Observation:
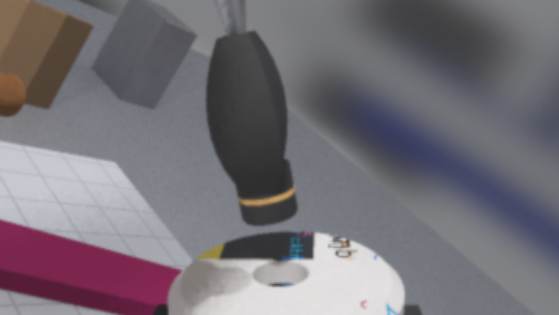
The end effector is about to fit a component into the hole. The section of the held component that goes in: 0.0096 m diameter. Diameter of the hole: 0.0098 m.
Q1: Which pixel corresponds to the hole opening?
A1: [280, 272]
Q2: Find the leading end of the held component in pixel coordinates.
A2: [270, 215]
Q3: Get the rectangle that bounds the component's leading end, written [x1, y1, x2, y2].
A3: [244, 205, 296, 226]
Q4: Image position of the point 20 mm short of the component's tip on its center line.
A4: [249, 101]
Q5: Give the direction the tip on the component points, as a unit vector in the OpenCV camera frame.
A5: [0.16, 0.96, 0.22]
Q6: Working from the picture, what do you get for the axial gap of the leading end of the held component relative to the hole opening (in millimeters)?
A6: 11.2
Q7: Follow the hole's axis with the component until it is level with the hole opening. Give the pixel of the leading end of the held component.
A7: [271, 274]
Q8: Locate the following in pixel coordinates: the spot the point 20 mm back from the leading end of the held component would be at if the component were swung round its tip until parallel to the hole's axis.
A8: [268, 100]
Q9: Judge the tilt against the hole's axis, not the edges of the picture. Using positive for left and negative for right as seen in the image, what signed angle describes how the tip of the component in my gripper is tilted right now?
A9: -9°
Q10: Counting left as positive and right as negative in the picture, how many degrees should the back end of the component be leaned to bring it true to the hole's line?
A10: -9°
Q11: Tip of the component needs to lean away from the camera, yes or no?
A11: Yes
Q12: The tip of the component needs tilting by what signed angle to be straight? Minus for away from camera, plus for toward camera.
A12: -3°
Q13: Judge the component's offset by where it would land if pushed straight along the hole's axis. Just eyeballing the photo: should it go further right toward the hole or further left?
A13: It should go further right.
